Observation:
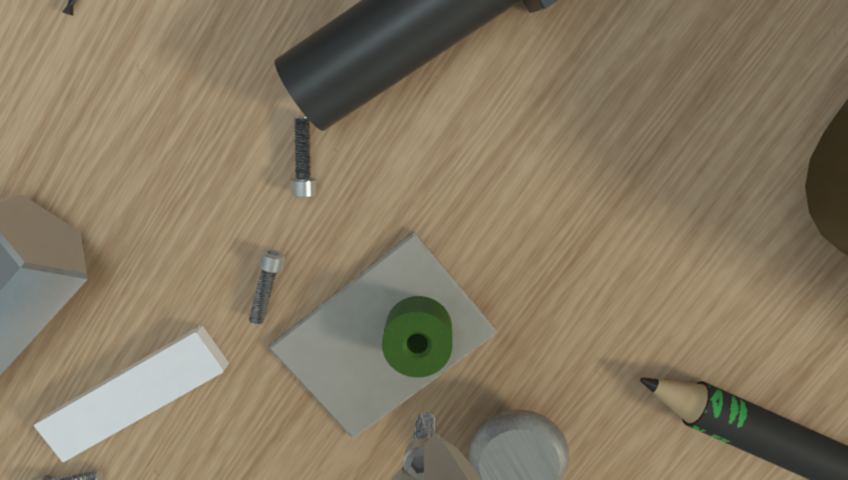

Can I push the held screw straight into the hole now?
No. Swing the held screw's back end 6° away from the camera, pivoting on its leading end. Shift the held screw 4 mm left and 3 mm towards the camera. Then guide it straight in.
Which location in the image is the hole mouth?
(417, 345)
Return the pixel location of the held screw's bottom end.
(426, 421)
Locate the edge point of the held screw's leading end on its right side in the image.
(435, 422)
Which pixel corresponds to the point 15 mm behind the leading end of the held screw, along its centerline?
(422, 447)
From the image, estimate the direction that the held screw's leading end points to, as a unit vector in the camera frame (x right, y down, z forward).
[0.05, -0.15, 0.99]
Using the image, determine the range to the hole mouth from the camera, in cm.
22.8 cm
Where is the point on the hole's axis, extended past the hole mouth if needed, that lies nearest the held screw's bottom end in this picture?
(410, 409)
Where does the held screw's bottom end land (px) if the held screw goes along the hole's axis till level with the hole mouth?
(429, 354)
